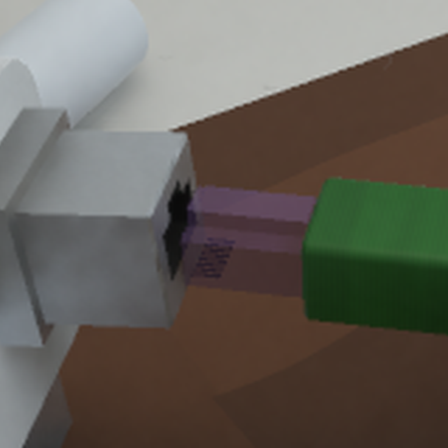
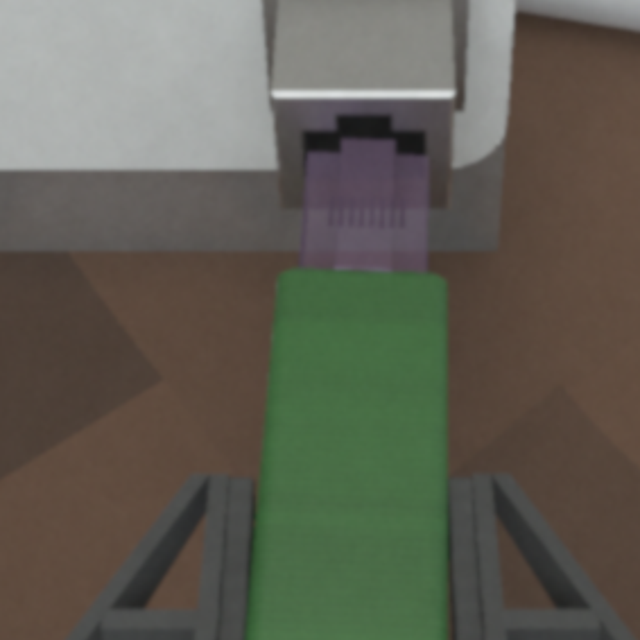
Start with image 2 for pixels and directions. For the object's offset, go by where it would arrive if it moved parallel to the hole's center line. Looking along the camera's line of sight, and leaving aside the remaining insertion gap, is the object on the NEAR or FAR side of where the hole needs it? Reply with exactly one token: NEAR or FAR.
FAR
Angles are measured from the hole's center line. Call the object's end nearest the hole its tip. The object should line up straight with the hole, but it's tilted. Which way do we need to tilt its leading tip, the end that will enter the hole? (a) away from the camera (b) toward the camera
a
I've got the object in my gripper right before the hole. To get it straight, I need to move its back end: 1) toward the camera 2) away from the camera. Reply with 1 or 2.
1
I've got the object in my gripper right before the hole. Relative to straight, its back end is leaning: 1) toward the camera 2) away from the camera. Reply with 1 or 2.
2
